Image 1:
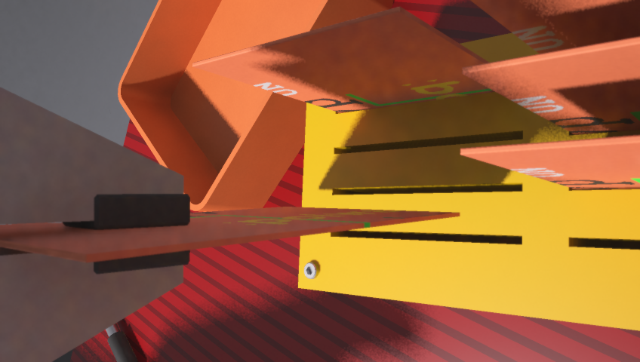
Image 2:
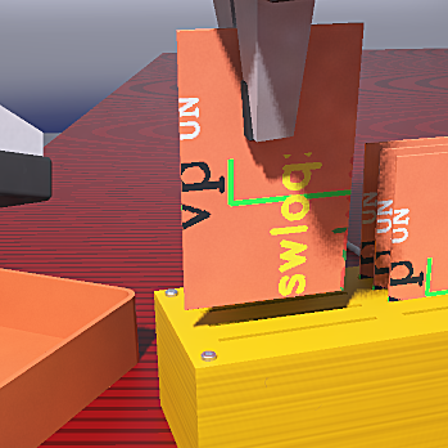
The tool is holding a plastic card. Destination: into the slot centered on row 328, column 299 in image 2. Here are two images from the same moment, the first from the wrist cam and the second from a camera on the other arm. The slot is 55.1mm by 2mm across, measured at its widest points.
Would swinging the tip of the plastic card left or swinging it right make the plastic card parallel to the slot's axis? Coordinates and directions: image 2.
Right

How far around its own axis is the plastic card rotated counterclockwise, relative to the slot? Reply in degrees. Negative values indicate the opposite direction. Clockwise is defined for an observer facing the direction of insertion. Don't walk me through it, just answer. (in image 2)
-1

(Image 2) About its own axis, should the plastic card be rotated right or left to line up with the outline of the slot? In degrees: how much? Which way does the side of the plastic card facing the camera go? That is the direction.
Right, 1 deg

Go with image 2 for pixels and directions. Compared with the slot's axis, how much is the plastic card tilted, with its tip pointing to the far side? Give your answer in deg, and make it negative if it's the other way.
6

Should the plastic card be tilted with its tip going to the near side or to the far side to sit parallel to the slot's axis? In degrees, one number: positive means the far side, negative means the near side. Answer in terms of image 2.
-6

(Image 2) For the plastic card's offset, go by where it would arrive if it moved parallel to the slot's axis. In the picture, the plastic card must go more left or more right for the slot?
More right

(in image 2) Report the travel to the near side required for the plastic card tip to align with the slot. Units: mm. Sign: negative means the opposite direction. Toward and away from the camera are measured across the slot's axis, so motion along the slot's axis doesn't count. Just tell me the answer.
2

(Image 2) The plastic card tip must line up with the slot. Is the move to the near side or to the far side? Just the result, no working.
Near side
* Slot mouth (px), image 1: [414, 236]
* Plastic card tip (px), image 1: [362, 210]
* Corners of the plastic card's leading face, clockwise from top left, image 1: [290, 206], [454, 212], [454, 216], [290, 209]
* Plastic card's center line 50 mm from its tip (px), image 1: [202, 224]
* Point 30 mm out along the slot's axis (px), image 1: [341, 232]
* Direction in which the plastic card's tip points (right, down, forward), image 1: [0.66, -0.01, 0.76]
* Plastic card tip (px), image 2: [265, 299]
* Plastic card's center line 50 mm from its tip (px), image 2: [269, 152]
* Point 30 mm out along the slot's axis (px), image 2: [300, 241]
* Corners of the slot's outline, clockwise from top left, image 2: [218, 338], [374, 316], [376, 319], [220, 341]
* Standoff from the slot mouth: 9 mm
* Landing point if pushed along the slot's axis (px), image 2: [265, 325]
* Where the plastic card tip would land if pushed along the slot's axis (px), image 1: [383, 213]

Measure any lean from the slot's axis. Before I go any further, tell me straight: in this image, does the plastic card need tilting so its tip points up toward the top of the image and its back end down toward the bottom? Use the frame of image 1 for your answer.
No

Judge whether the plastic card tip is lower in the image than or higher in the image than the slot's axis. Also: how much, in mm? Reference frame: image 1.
Higher, 5 mm
